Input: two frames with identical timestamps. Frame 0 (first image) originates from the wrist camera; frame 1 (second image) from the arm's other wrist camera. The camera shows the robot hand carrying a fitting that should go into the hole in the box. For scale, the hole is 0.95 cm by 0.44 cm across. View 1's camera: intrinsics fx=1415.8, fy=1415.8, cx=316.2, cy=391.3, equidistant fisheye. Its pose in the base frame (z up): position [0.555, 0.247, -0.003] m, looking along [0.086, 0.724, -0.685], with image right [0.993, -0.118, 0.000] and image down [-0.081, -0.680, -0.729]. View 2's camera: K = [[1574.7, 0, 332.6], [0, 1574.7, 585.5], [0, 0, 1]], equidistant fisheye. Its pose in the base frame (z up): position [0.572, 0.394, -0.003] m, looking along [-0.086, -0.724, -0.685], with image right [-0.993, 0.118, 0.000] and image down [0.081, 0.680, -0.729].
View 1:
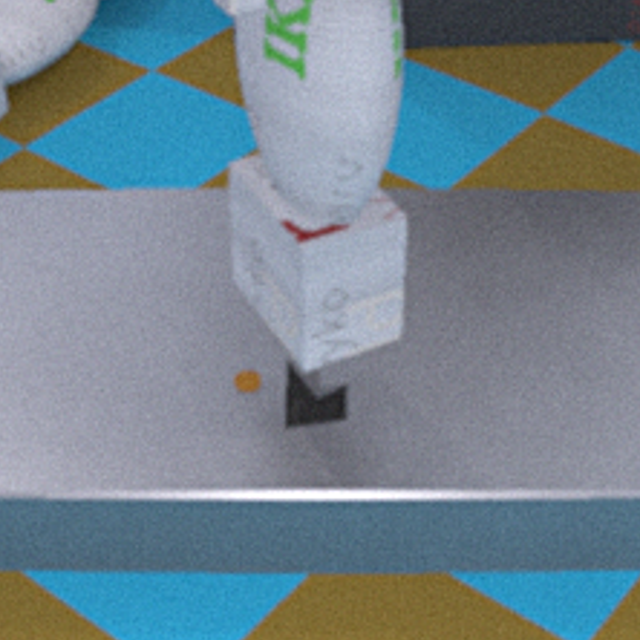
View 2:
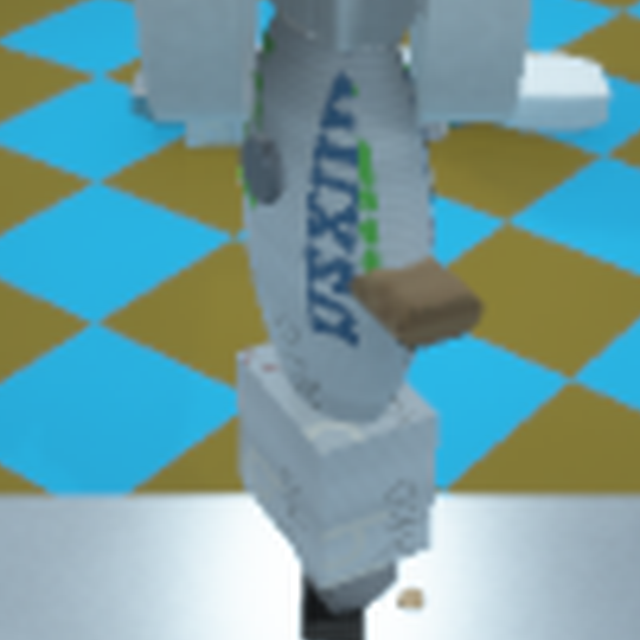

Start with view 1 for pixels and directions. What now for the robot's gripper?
Twist the fitting 28.1 degrees clockwise, as seen from its tail end. Then guide it straight in.
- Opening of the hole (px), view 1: [316, 383]
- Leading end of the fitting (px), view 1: [315, 370]
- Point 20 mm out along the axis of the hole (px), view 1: [316, 153]
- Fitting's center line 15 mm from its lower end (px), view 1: [315, 200]
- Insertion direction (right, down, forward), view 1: [0.00, 0.73, 0.68]
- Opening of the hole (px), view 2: [333, 601]
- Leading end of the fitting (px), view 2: [334, 586]
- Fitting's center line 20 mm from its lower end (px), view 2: [334, 324]
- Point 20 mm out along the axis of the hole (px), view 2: [333, 344]
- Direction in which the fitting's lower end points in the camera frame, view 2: [0.00, 0.73, 0.68]
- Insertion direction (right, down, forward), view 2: [0.00, 0.73, 0.68]
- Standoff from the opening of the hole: 1 mm
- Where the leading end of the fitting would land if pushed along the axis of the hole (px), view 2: [334, 601]
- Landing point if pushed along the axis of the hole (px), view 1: [315, 384]
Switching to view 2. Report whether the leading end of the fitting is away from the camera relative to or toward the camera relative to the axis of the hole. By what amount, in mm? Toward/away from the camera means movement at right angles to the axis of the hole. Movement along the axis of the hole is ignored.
0 mm
